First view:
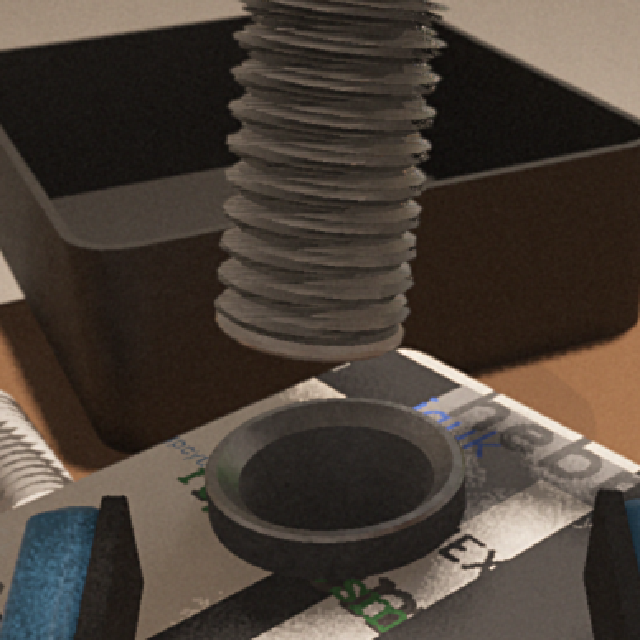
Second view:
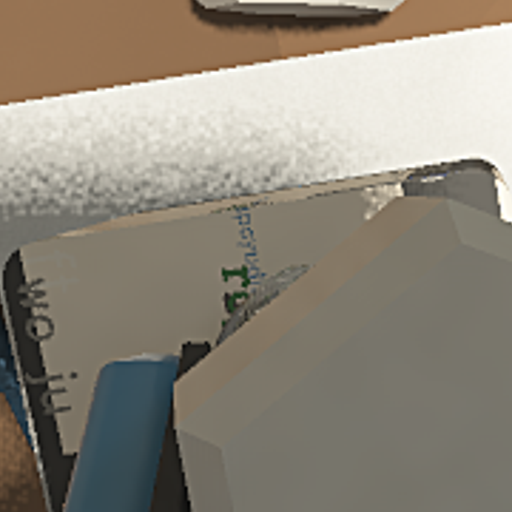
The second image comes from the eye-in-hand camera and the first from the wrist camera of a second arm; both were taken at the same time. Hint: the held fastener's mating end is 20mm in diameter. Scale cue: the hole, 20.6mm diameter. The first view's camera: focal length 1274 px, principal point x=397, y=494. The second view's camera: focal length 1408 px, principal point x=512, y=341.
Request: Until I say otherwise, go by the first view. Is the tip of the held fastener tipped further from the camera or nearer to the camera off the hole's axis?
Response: Nearer
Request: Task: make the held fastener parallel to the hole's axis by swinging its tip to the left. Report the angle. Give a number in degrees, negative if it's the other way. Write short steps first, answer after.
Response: Tip at x=309, y=330
20 mm back along its center line: x=330, y=132
If it were straight, that would be at x=295, y=139
The difference has a component of 35.0 px to the right
At about 10.54 px/mm, that's 35.0 / 10.54 = 3.3 mm
Its tail end leans asin(3.3 / 20) = 9° that way, so its tip points to the left
=> -9
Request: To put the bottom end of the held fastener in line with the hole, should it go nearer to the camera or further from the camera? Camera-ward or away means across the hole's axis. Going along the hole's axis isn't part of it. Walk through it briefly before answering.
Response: The first view: tip at x=309, y=330, hole at x=335, y=461
The second view: tip at x=316, y=344, hole at x=317, y=378
Let g be the gap along the axis, d the offset away from the first view's camera, and s the offset to the right in the first view
s ≈ -1.7 mm
In the first view it looks 13.6 mm out along the axis: 0.84 g + 0.54 d = 13.6
In the second view it looks -3.4 mm out along the axis: 0.21 g - 0.97 d - 0.07 s = -3.4
Solving: g = 12.2 mm, d = 6.3 mm
=> Nearer
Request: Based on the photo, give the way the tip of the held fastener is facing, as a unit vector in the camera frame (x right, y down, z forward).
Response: [-0.13, 0.89, 0.43]
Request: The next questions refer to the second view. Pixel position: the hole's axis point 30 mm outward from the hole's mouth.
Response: x=286, y=430
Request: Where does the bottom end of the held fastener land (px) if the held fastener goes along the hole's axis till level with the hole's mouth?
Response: x=327, y=329
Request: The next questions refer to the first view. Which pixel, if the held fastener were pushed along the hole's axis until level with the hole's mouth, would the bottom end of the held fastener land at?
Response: x=317, y=430
